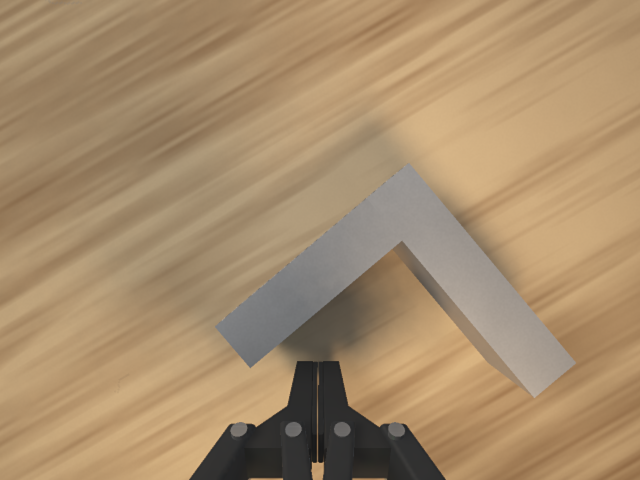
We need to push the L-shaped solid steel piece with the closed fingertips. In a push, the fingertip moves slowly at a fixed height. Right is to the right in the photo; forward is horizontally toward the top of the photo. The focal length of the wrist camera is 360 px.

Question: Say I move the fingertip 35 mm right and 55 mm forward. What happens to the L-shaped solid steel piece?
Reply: It slides along with almost no turn.

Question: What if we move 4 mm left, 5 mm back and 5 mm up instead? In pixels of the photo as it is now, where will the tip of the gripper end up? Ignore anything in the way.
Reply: (306, 393)

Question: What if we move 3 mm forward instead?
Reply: (318, 366)

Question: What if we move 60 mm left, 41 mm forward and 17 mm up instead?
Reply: (125, 267)

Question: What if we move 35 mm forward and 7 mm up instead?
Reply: (317, 280)
